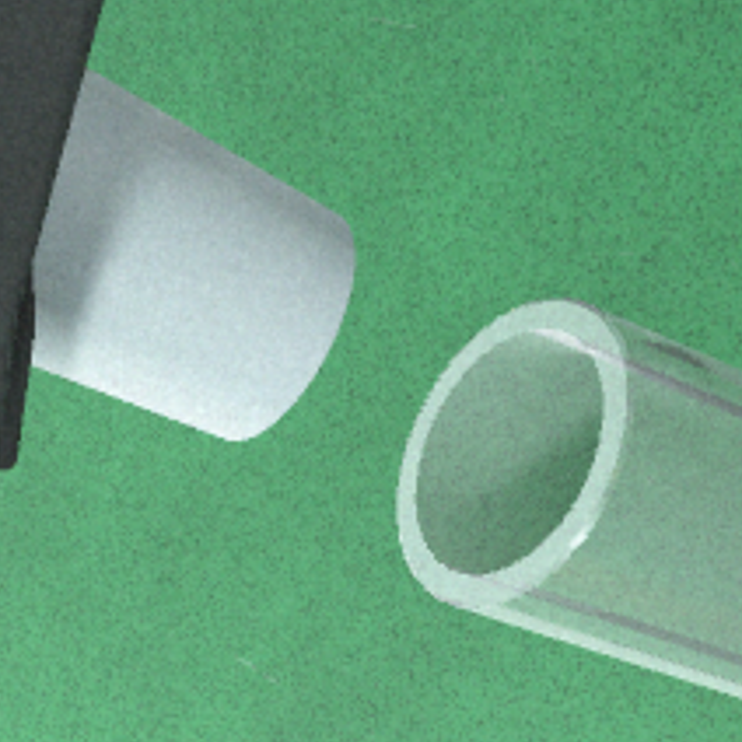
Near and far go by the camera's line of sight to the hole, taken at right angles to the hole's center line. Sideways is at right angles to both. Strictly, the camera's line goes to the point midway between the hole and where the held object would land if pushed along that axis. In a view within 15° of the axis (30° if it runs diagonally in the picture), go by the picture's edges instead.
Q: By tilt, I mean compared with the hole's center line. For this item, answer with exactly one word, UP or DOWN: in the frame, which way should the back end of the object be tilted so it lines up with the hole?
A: DOWN

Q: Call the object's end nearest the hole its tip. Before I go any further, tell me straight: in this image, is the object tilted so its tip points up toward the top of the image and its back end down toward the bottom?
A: No

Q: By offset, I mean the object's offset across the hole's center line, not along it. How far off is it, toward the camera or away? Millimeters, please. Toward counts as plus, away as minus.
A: +2.4 mm

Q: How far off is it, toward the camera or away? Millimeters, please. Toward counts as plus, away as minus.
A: +2.4 mm

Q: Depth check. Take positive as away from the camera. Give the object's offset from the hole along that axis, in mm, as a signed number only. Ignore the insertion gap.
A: -2.4

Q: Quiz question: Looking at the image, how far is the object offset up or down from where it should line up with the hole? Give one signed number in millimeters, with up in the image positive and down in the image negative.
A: +2.7 mm

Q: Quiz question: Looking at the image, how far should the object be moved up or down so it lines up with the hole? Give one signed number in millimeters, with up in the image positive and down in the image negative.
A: -2.7 mm

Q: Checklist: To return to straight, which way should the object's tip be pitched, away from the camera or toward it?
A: The tip should be pitched 6° away from the camera.

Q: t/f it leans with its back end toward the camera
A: false

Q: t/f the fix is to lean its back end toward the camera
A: true
